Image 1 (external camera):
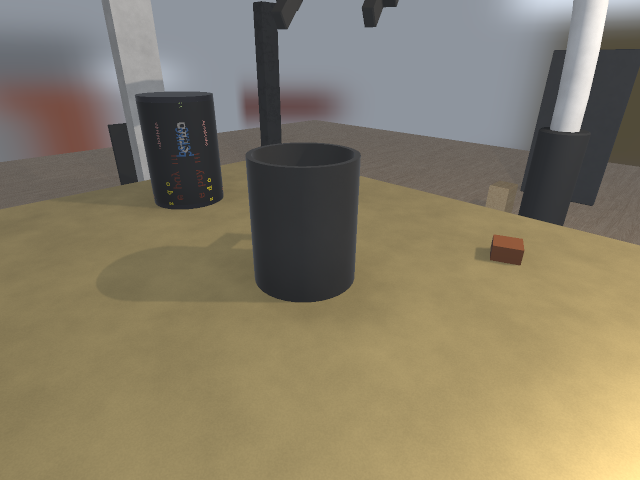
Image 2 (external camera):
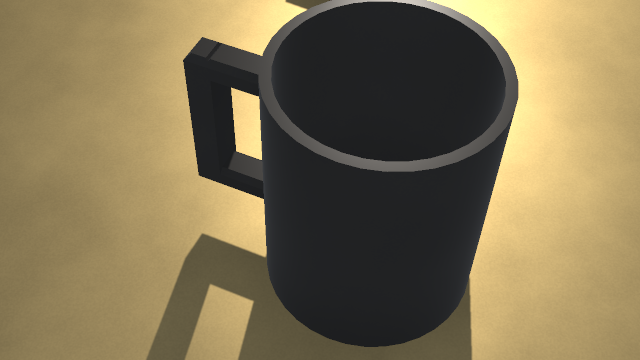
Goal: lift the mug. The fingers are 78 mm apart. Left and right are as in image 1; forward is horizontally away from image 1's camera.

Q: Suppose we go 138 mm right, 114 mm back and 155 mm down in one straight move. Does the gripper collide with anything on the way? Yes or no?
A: No
